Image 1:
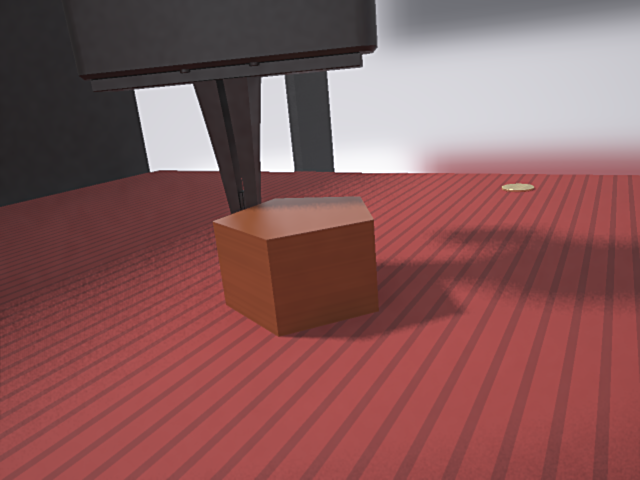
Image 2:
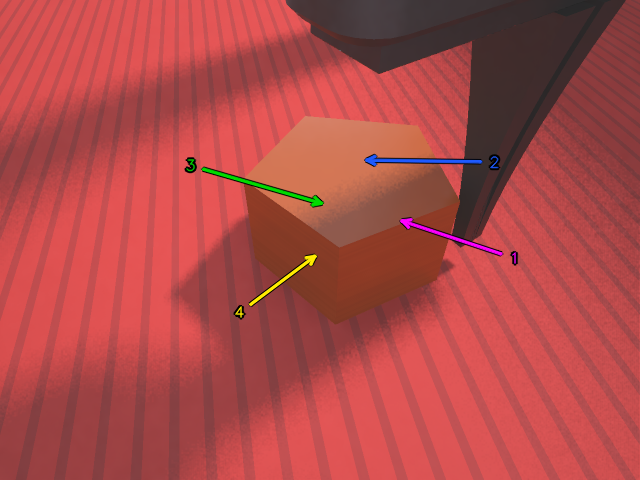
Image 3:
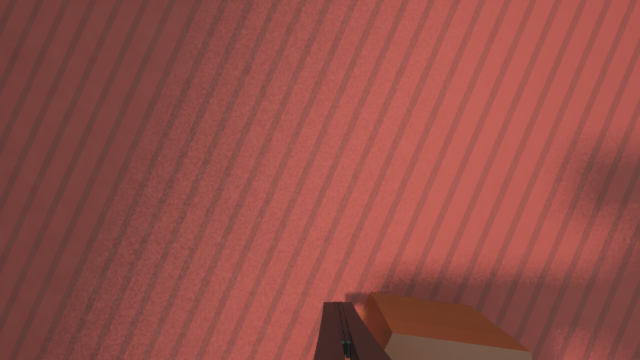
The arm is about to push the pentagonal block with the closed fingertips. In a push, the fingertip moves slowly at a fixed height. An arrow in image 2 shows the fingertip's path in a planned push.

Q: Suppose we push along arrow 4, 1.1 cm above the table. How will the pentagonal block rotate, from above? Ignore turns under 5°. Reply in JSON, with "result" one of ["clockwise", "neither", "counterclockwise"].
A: {"result": "neither"}

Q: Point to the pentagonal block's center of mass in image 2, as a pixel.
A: [349, 211]
